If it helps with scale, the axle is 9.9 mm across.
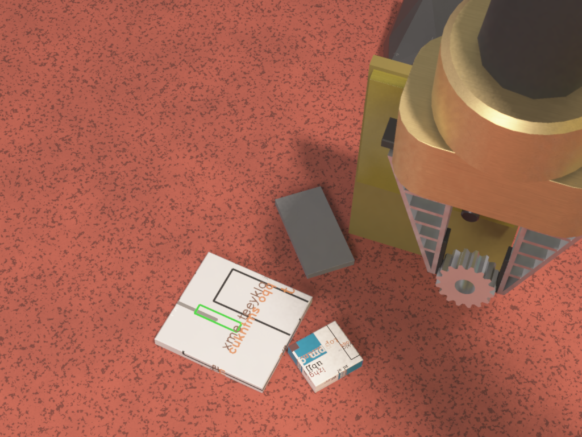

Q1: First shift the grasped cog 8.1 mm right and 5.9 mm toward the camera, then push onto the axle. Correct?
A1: Not yet. That move goes the wrong way. Swing the grasped cog's tail end 11 degrees away from the camera, pivoting on its leading end. Move the grasped cog 8.1 mm left and 5.9 mm toward the camera. Then guide it straight on.
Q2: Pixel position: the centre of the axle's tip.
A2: (469, 217)
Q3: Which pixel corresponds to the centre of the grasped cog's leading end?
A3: (469, 269)
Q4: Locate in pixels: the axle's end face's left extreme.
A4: (462, 215)
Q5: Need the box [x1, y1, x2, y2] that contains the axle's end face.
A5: [461, 212, 477, 222]
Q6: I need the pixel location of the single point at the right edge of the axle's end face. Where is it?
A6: (477, 219)
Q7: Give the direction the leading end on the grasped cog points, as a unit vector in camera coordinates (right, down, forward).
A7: [0.31, -0.67, 0.67]
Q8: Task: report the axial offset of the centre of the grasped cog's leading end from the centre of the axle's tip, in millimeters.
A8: 27.5 mm
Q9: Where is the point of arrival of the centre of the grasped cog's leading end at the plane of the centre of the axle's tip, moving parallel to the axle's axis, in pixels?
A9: (482, 227)
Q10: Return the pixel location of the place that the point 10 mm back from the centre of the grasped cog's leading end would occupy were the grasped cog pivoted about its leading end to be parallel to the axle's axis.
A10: (465, 285)
